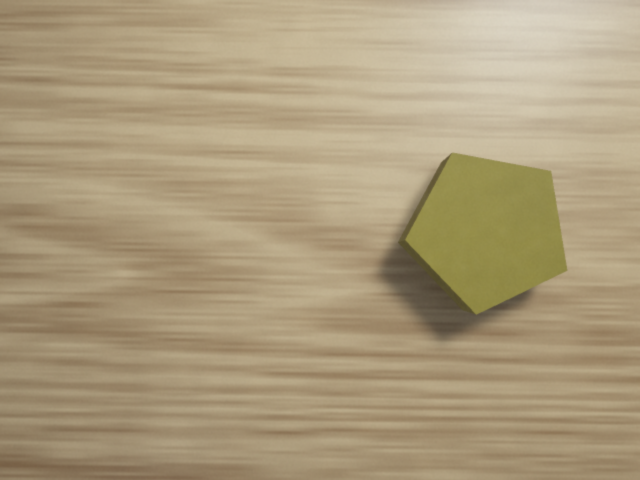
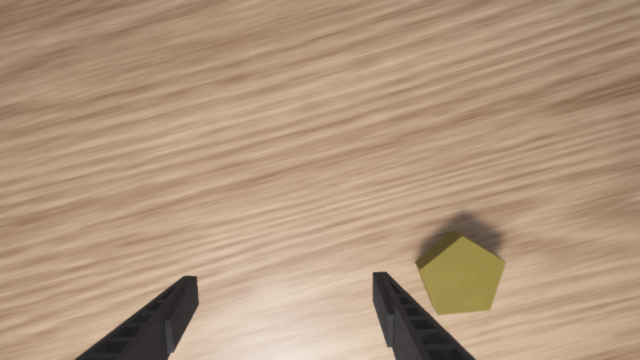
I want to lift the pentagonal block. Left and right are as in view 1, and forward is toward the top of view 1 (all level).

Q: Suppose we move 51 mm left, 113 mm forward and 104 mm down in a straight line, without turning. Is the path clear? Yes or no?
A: Yes
